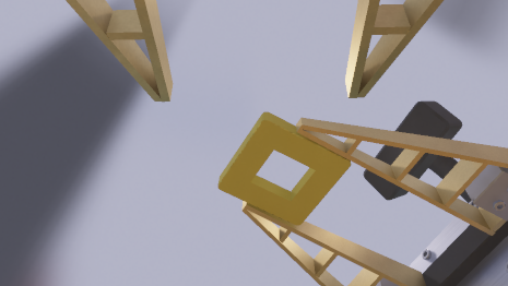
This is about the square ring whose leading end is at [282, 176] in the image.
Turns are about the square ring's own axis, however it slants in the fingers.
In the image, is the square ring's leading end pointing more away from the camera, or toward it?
toward
